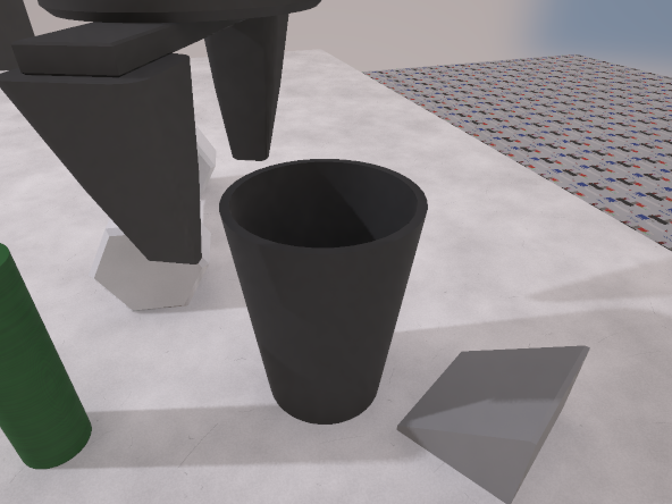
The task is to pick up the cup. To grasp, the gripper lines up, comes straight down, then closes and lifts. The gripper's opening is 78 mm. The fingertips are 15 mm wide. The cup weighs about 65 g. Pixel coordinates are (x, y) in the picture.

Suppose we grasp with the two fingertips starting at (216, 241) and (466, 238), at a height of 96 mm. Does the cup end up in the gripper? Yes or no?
No
